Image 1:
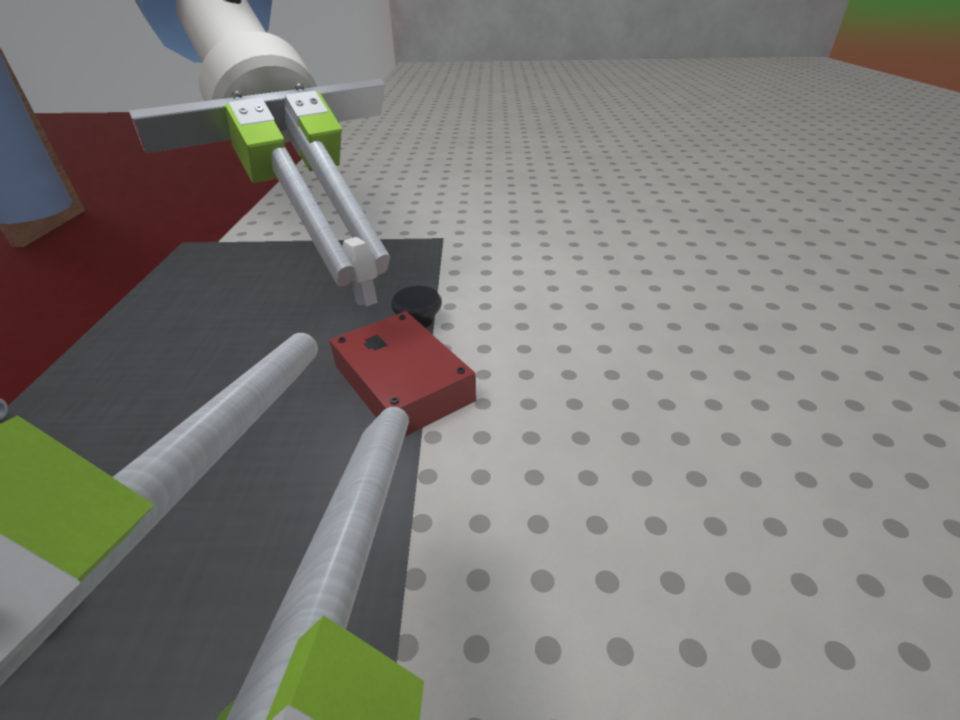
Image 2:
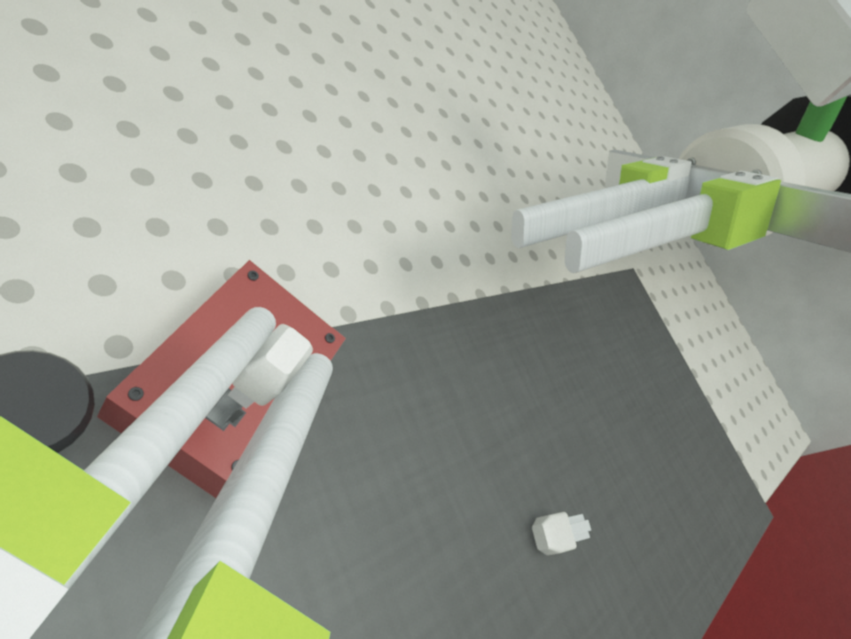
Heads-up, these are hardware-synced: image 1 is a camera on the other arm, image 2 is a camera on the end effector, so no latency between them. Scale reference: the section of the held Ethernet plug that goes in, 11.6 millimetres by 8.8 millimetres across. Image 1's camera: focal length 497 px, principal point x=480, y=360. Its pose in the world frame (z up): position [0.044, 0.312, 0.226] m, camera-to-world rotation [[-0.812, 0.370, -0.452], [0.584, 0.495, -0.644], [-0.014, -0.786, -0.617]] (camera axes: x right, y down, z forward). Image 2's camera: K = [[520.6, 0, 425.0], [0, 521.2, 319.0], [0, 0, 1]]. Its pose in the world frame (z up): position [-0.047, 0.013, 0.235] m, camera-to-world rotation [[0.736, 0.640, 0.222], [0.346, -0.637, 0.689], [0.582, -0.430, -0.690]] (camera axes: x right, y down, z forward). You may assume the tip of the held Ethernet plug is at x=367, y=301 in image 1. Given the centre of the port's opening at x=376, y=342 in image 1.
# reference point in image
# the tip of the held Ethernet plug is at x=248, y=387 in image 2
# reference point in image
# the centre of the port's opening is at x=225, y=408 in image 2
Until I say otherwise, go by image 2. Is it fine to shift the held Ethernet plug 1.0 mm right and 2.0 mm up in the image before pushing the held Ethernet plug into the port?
No. Swing the held Ethernet plug's back end 4.1 deg up in the image, pivoting on its lower end. Then make that move, and push it straight in.
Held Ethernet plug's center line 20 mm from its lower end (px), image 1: x=359, y=266
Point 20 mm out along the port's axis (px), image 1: x=370, y=312
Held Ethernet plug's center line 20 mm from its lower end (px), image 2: x=271, y=366
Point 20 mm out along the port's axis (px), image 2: x=246, y=388
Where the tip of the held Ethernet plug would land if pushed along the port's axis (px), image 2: x=221, y=413
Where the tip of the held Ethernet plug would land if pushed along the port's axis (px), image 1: x=374, y=340

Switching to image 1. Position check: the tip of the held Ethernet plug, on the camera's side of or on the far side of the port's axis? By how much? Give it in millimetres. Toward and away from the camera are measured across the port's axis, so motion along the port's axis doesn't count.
2.1 mm to the far side

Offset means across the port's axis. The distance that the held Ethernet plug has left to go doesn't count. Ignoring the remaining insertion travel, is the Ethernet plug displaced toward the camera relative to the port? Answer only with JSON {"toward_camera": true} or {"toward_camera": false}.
{"toward_camera": false}

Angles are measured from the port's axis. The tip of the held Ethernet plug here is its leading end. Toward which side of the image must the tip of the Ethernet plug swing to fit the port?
Left

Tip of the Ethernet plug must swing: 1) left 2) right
1
